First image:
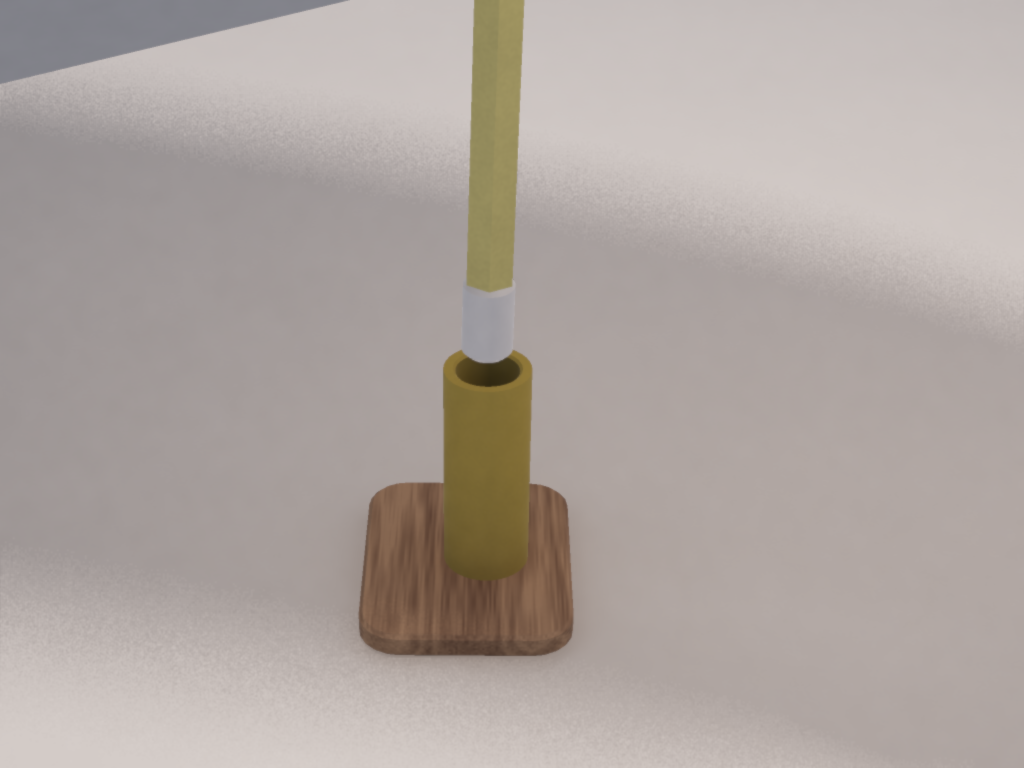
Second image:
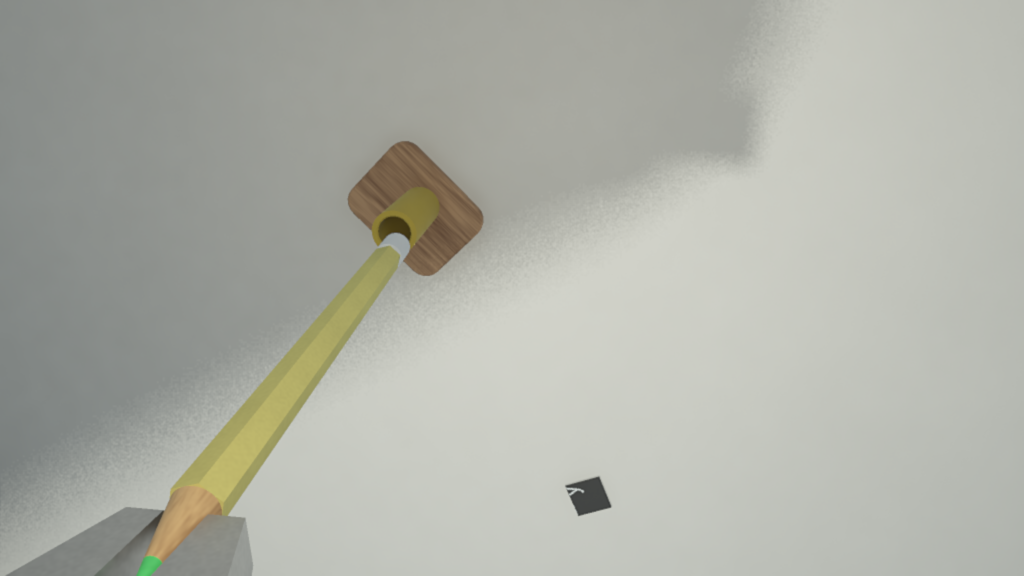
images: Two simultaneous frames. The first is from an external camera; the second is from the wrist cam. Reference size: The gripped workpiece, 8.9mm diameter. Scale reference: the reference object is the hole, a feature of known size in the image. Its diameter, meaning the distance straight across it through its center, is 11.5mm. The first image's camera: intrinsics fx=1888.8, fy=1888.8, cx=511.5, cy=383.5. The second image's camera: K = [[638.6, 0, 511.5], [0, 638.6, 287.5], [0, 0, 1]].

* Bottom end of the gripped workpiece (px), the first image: (486, 352)
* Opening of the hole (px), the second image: (394, 233)
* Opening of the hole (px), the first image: (487, 368)
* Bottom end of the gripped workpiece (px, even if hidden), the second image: (397, 245)
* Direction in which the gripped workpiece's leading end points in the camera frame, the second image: [0.05, -0.35, 0.94]
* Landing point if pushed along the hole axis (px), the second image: (401, 240)

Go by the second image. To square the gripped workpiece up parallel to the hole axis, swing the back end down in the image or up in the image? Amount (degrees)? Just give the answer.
0 deg
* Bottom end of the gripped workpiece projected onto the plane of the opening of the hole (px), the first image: (486, 378)
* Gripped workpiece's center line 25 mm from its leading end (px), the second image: (379, 268)

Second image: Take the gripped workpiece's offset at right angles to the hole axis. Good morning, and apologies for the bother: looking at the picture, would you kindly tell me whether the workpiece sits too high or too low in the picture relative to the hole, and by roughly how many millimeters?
Too low, by 2.7 mm

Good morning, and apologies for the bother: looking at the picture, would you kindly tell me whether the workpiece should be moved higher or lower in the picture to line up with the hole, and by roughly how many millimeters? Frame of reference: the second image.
Higher, by 2.7 mm
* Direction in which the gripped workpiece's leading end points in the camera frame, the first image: [-0.04, 0.83, 0.55]
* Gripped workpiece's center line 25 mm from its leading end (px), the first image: (491, 225)
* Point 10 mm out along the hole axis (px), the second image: (386, 241)
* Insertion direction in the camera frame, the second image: [0.09, -0.34, 0.93]
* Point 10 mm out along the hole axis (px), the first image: (488, 319)

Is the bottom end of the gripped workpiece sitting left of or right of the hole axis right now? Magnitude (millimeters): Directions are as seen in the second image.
2.4 mm right

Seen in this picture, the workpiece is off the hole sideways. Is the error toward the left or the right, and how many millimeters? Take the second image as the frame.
Toward the right, 2.4 mm

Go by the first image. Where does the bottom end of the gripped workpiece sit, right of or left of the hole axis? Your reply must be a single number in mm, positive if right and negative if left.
-0.2
